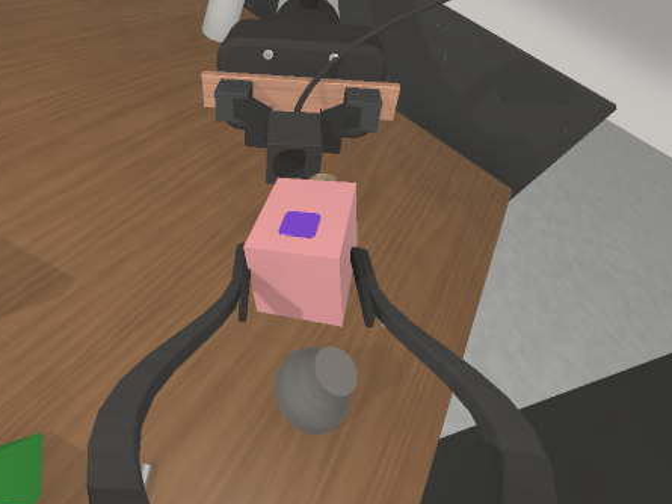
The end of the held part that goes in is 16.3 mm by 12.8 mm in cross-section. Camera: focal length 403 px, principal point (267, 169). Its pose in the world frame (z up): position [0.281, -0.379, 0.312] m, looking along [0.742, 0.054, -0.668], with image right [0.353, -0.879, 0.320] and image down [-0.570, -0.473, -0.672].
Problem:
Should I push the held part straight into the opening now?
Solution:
Not yet. Swing the held part's back end 14.4° right and 9.3° to the far side, pivoting on its tip. Roll it 9.9° clockwise, as seen from its back end. Move the held part 0.013 m left and 0.003 m to the near side. Then push it straight in.

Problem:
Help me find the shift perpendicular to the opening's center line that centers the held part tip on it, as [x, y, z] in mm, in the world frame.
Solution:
[-4.2, 11.8, -2.8]

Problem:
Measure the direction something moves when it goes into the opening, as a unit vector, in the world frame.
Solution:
[0.95, 0.32, -0.04]

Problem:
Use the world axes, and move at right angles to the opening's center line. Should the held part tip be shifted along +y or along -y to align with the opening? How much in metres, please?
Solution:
+y, 0.012 m

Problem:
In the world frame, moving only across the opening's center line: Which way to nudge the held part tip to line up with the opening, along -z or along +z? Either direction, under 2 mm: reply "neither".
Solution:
-z

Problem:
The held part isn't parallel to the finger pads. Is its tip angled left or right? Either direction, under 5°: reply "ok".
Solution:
Right

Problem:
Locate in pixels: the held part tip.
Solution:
(325, 189)

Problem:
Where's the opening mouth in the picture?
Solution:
(293, 166)

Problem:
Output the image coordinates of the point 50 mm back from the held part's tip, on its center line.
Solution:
(295, 285)

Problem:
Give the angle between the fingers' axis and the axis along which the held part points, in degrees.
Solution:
16.9°

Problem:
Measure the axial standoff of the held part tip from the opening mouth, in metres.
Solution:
0.012 m

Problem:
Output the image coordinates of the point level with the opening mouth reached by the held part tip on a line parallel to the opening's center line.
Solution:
(323, 169)
